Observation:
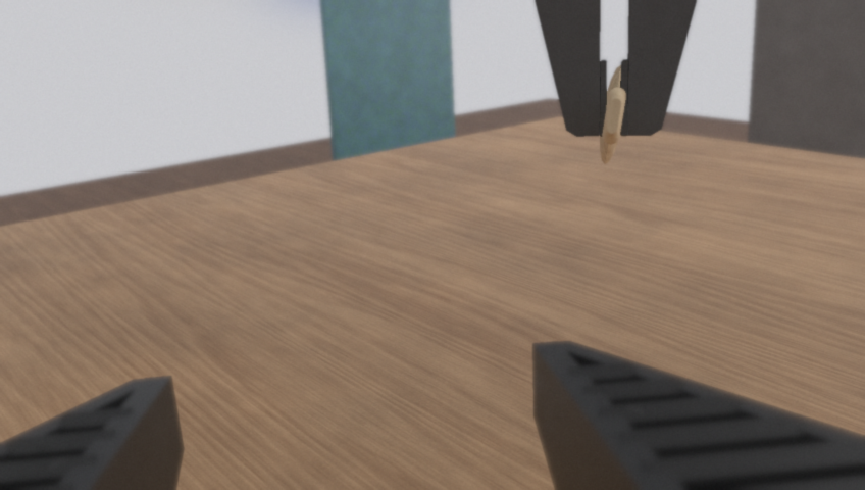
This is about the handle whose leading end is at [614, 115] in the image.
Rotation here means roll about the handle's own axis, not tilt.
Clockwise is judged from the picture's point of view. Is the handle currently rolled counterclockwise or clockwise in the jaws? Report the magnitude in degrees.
8.3 deg clockwise

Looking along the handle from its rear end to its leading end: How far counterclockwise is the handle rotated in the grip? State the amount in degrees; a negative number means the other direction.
8.3

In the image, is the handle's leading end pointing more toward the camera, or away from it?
Toward

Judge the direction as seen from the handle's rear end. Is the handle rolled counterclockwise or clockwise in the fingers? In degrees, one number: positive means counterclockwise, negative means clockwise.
8.3
